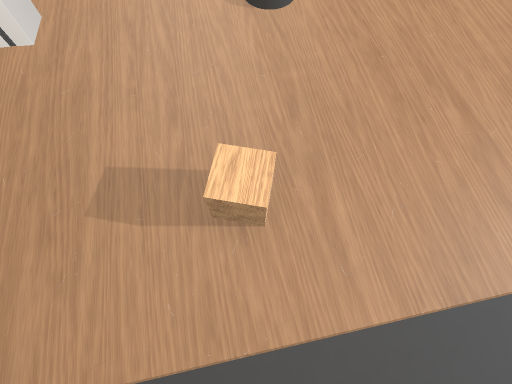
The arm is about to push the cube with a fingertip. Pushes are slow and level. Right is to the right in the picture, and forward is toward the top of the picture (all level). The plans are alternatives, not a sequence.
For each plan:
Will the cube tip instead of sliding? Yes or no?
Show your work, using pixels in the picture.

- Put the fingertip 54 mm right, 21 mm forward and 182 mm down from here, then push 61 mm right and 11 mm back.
Center of mass: (242, 186)
Path: (189, 161) to (242, 169)
The push is 15 mm up, and the edge of the base is 35 mm past the center of mass.
Tipping takes table friction over about 2.3, and most tables have less.
Answer: No

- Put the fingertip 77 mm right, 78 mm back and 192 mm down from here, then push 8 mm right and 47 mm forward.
Center of mass: (242, 186)
Path: (205, 248) to (215, 206)
The push is 4 mm up, and the edge of the base is 35 mm past the center of mass.
Tipping takes table friction over about 8.8, and most tables have less.
Answer: No

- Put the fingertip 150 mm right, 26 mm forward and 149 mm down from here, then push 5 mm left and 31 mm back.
Center of mass: (242, 186)
Path: (274, 142) to (269, 168)
The push is 47 mm up, and the edge of the base is 35 mm past the center of mass.
Tipping takes table friction over about 0.7, and most tables have less.
Answer: No
